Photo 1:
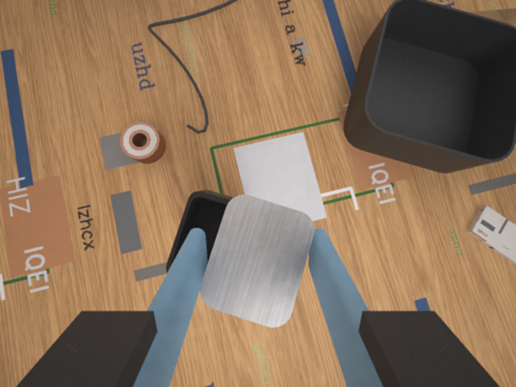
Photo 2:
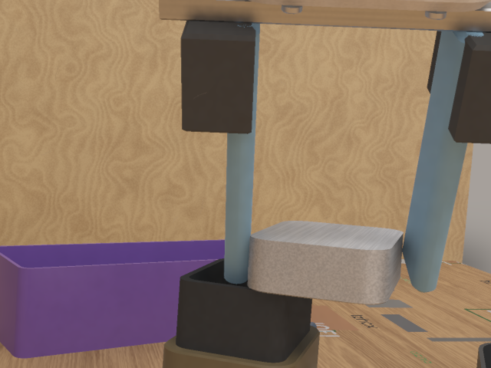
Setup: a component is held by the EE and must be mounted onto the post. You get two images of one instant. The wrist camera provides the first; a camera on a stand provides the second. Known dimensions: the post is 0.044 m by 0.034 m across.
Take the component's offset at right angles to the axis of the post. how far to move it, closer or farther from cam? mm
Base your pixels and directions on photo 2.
farther, 5.0 mm
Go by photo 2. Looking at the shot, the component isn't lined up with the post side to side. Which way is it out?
Right
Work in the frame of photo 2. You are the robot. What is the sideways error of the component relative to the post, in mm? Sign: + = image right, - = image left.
+23.9 mm
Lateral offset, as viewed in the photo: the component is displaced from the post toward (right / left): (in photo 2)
Right
